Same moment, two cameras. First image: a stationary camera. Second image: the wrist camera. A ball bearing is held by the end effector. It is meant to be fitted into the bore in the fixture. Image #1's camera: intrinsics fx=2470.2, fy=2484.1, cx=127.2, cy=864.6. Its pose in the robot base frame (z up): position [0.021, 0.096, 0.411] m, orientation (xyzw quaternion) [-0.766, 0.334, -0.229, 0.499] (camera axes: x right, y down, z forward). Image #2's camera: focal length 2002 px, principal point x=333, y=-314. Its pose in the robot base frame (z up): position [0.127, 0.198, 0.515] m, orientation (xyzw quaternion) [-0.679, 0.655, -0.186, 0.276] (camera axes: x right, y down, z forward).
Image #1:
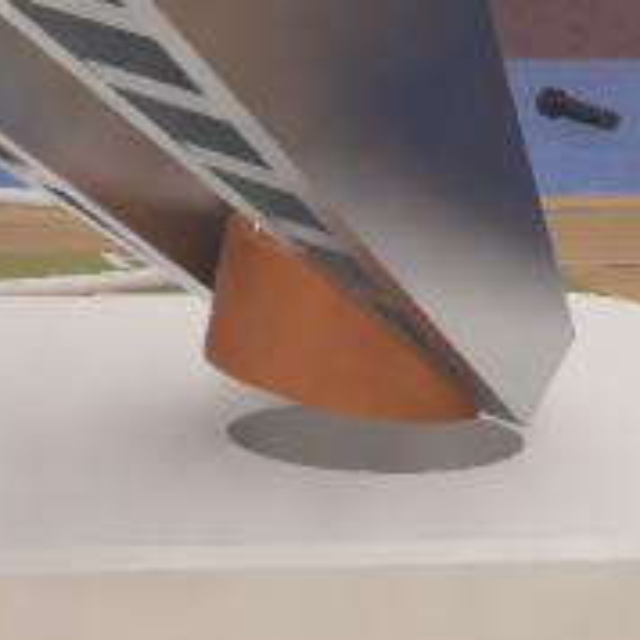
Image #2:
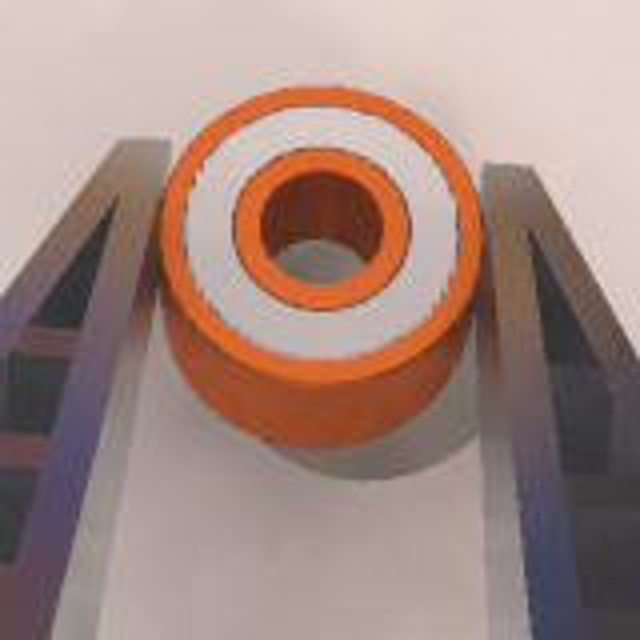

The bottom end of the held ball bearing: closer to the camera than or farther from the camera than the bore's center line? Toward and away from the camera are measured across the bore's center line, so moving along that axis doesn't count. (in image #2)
Farther

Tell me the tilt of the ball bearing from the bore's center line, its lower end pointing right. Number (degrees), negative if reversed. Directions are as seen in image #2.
-9.1

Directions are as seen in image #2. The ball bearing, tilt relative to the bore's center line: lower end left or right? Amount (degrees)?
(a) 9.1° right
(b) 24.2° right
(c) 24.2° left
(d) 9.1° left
d

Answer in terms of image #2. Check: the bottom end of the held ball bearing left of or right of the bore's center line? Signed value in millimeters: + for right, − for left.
-3.4

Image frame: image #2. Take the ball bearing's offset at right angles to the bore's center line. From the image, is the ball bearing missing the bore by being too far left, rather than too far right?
Yes

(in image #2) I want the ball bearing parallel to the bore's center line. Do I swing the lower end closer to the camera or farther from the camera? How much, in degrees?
1.6° farther

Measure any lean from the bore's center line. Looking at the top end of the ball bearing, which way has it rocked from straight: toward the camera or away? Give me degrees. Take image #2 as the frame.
Away from the camera, 1.6°
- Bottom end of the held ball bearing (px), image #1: x=343, y=377
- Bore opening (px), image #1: x=374, y=435
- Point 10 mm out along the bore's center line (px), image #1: x=382, y=313
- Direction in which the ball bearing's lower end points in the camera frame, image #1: [-0.17, 0.89, 0.42]
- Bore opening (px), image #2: x=369, y=319
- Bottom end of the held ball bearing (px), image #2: x=317, y=294
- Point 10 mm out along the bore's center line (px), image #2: x=356, y=269
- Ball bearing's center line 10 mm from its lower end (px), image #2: x=321, y=233
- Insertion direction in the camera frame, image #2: [0.11, 0.62, 0.78]
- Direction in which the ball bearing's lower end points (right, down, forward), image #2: [-0.04, 0.67, 0.74]
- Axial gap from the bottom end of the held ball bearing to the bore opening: 4.2 mm
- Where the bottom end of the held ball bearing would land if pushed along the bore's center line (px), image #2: x=323, y=315
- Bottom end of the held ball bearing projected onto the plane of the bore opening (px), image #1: x=341, y=427
